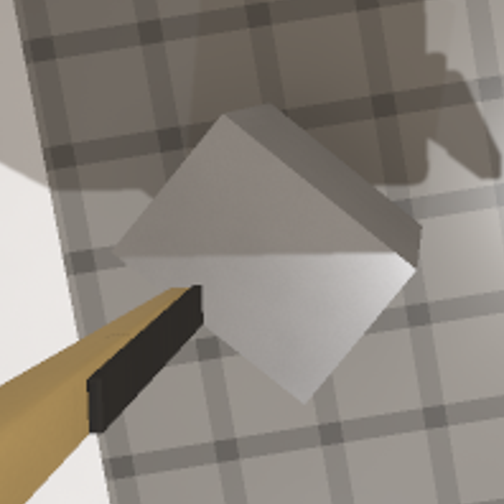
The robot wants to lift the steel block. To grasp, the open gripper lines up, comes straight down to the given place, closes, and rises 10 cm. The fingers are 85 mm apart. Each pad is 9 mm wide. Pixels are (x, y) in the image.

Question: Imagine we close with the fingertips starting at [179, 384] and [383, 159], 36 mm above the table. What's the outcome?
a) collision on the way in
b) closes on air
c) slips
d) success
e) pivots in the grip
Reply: d
